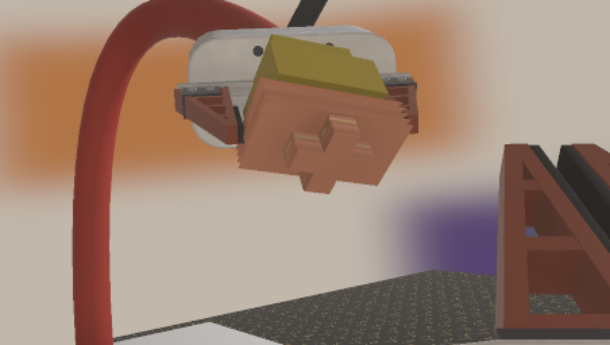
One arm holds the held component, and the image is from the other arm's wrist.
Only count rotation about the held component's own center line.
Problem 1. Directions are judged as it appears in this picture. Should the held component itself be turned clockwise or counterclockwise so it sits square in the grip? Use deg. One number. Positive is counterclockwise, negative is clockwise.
17
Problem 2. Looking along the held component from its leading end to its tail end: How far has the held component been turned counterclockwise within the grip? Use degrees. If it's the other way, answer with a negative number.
-17
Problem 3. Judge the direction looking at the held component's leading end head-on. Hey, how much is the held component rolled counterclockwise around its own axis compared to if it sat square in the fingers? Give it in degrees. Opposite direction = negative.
-17
